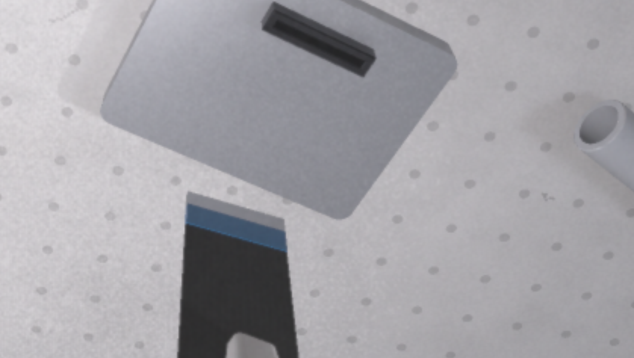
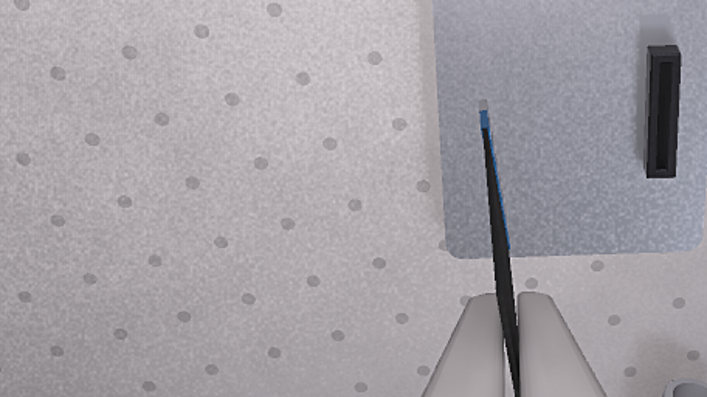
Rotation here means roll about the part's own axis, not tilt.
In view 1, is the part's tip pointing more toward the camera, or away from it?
Away
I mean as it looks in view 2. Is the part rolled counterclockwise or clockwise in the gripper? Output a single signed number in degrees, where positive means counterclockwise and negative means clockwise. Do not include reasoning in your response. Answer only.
7
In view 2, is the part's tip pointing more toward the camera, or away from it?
Away
